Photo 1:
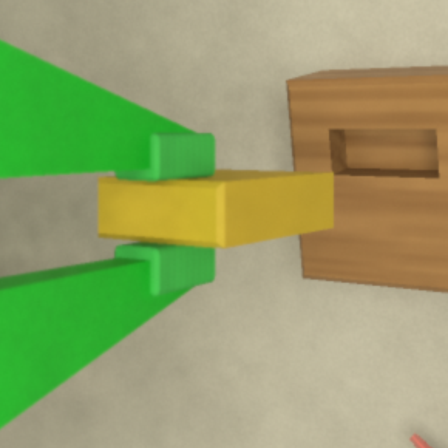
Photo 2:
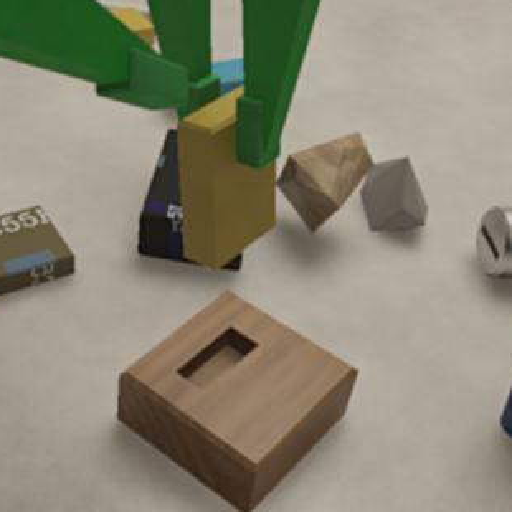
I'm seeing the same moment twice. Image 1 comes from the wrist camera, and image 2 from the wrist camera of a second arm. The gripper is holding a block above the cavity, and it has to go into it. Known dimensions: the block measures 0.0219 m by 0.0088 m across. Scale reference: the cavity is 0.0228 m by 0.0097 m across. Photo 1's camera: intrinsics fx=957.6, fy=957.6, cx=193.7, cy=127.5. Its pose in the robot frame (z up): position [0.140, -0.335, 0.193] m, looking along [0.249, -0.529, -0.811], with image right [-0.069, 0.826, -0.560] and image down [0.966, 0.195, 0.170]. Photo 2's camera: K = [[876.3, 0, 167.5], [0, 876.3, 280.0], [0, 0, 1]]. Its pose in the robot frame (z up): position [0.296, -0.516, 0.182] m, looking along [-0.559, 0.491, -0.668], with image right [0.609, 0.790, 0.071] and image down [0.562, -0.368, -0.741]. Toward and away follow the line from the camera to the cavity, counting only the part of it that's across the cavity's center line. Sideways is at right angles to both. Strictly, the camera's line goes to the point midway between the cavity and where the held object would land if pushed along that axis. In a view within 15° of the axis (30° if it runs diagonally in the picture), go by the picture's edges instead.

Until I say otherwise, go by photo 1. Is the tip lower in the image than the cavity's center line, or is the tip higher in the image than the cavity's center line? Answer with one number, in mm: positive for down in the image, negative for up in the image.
-1
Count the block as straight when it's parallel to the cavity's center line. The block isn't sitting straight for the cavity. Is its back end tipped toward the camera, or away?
Toward
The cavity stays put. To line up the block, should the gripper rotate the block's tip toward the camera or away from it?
Rotate the tip 4° toward the camera.
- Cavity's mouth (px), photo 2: (218, 357)
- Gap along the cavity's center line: 39 mm
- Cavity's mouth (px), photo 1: (382, 152)
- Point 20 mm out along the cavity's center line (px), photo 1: (338, 173)
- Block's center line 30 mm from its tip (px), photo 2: (228, 121)
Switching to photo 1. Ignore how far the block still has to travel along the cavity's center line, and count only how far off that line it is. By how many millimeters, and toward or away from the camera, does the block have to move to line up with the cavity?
2 mm toward the camera.
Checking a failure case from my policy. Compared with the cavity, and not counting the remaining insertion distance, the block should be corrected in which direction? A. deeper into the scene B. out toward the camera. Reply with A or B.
B
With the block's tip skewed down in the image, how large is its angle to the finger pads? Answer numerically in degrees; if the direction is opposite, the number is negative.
0
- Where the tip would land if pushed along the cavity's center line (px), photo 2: (212, 362)
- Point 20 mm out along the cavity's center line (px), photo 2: (227, 301)
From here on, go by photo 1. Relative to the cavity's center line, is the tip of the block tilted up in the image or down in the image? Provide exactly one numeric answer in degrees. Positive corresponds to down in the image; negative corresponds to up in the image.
9
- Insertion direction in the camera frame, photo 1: [0.56, -0.17, 0.81]
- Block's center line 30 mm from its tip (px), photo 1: (169, 209)
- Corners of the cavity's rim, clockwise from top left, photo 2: (174, 371), (230, 325), (259, 344), (204, 392)
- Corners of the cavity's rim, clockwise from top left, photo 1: (328, 128), (436, 128), (439, 178), (332, 175)
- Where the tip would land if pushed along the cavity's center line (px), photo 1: (371, 152)
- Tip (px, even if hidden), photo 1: (275, 197)
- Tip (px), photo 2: (230, 244)
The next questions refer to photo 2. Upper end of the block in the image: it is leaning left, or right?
left
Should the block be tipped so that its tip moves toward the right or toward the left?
Its tip should move toward the left.
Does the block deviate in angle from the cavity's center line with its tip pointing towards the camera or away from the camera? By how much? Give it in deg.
Towards, 5°
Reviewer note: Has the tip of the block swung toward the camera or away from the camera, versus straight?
The tip has swung 5° toward the camera.
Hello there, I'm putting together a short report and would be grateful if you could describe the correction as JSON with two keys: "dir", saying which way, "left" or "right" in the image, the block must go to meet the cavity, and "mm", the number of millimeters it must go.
{"dir": "right", "mm": 1}
